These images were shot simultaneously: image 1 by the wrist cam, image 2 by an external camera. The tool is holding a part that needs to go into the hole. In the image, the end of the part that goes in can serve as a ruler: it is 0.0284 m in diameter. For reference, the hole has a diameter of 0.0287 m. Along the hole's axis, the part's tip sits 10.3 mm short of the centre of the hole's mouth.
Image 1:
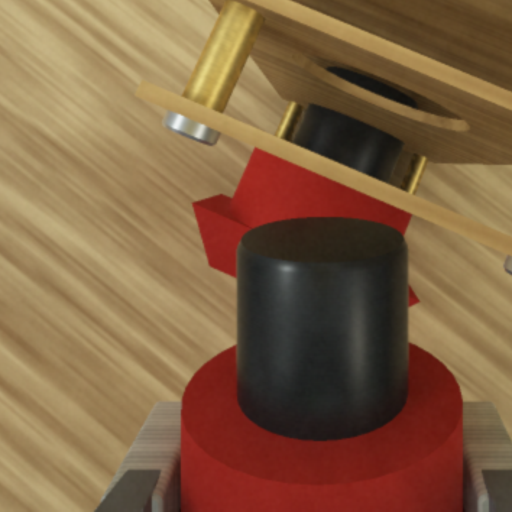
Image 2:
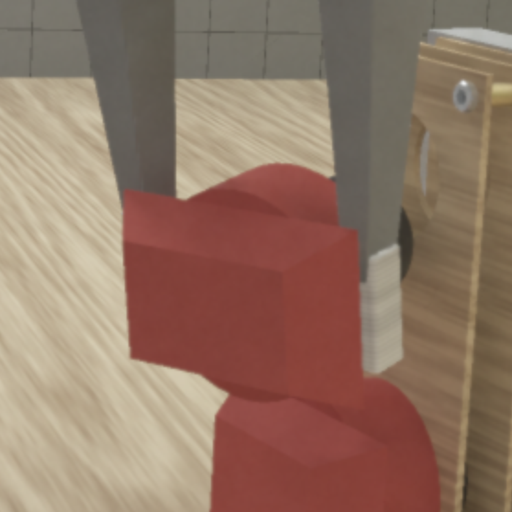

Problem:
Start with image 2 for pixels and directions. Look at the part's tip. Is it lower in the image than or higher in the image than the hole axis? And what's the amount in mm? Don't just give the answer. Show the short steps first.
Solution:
Tip at [361, 233], hole at [400, 174]
Gap along the axis ≈ 10.3 mm
Pushed straight in, it lands at [399, 230]
Its miss has a component of 55.7 px down in the image
Scale that way ≈ 4.52 px/mm
Offset = 55.7 / 4.52 = 12.3 mm
Answer: 12.3 mm lower
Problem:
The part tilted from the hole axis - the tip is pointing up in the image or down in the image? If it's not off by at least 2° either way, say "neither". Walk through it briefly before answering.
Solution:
Tip at [361, 233]
50 mm back along its center line: [226, 304]
If it were straight, that would be at [162, 250]
The difference has a component of 57.5 px down in the image
At about 4.89 px/mm, that's 57.5 / 4.89 = 11.8 mm
Its tail end leans asin(11.8 / 50) = 14° that way, so its tip points up in the image
Answer: Up
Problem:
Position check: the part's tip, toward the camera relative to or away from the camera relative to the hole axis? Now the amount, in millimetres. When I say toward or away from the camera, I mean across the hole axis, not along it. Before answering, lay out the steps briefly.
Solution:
Image 2: tip at [361, 233], hole at [400, 174]
Image 1: tip at [322, 236], hole at [344, 179]
Let g be the gap along the axis, d the offset away from image 2's camera, and s the offset downward in image 2
s ≈ 12.3 mm
In image 2 it looks 9.6 mm out along the axis: 0.82 g + 0.58 d - 0.01 s = 9.6
In image 1 it looks 0.4 mm across the axis (right is positive): -0.98 d + 0.21 s = 0.4
Solving: g = 10.3 mm, d = 2.2 mm
Answer: 2.2 mm away
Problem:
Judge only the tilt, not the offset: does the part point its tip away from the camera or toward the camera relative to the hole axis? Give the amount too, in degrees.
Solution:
20° away
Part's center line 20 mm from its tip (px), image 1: [322, 355]
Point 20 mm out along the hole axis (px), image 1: [290, 310]
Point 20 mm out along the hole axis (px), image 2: [325, 179]
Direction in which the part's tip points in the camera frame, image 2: [0.58, -0.26, 0.77]
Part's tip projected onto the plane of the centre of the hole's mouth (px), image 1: [346, 179]
